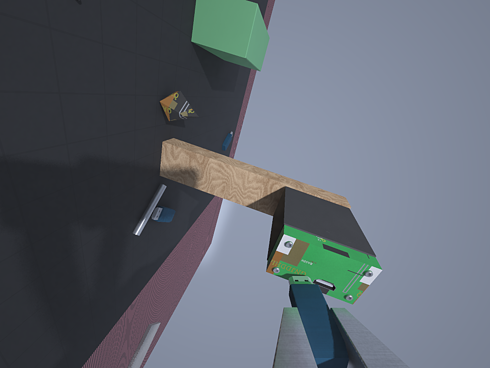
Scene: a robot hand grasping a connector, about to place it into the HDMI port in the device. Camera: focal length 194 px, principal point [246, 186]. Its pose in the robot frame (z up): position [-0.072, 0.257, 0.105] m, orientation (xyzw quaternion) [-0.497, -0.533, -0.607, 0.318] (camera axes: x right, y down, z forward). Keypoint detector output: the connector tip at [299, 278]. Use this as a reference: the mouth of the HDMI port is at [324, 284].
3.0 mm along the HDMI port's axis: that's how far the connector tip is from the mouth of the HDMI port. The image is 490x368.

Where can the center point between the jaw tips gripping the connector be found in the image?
[312, 312]
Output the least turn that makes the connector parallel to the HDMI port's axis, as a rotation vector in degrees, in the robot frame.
[9, 2, 10]
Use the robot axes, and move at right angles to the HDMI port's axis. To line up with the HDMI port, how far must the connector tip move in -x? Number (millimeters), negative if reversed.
0
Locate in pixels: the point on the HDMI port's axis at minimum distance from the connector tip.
[325, 288]
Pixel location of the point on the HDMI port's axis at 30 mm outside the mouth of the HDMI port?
[334, 333]
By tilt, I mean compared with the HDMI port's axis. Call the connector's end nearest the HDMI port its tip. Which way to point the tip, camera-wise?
Toward the camera.
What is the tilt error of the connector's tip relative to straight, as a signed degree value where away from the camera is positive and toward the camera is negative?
+4°
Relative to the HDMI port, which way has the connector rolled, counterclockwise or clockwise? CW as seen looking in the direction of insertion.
Counterclockwise
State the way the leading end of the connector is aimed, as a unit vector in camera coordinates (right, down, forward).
[-0.01, -0.29, 0.96]
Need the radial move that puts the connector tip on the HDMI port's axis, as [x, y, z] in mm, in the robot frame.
[0.0, 0.0, 17.5]
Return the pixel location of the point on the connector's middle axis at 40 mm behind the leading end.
[323, 344]
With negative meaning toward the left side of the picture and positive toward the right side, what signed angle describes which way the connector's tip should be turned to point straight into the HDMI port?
+13°
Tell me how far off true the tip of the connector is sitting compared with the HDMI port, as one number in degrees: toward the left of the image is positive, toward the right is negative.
13°
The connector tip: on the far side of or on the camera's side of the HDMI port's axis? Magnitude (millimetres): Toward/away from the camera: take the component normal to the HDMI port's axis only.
Camera's side, 8 mm
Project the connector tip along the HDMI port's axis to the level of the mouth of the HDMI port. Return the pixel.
[299, 274]
